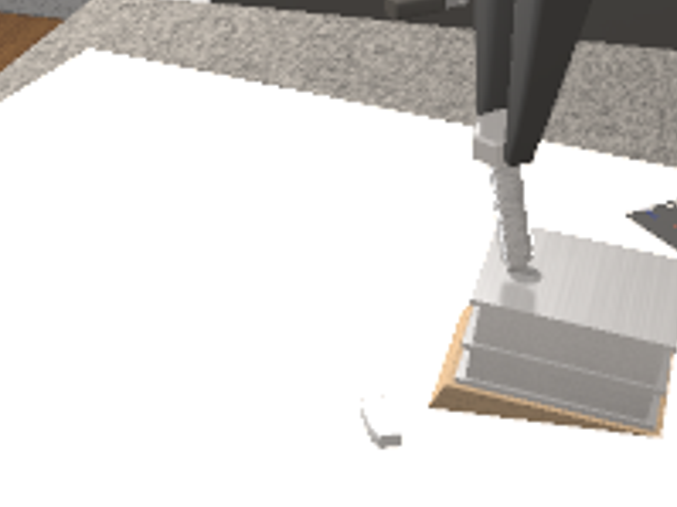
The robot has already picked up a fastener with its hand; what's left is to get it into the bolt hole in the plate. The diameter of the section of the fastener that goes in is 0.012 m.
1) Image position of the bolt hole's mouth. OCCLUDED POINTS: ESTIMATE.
(525,274)
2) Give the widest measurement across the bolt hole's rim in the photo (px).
35 px
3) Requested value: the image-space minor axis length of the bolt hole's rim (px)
18 px
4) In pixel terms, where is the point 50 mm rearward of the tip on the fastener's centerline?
(503,146)
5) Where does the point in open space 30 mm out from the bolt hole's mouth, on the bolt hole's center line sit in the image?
(540,202)
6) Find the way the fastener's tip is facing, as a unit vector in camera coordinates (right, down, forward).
[0.21, 0.73, 0.65]
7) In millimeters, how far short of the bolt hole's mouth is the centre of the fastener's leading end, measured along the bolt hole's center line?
8.1 mm
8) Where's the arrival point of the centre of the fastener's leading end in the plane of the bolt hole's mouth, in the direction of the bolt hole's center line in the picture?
(513,276)
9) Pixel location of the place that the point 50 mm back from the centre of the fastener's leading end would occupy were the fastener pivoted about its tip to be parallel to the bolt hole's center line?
(543,133)
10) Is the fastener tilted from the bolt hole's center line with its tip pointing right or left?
right
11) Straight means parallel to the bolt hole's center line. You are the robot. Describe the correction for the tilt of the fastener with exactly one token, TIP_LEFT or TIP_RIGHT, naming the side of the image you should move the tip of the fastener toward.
TIP_LEFT
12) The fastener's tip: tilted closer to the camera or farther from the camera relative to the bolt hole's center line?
farther
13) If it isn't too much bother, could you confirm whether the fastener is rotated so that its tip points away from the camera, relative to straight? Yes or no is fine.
Yes
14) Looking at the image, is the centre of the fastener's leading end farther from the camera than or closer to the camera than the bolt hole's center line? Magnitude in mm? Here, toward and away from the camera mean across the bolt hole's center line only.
Can't tell exactly from this view: somewhere between 9.0 mm closer and 1.0 mm farther. A closer look or another angle would help.
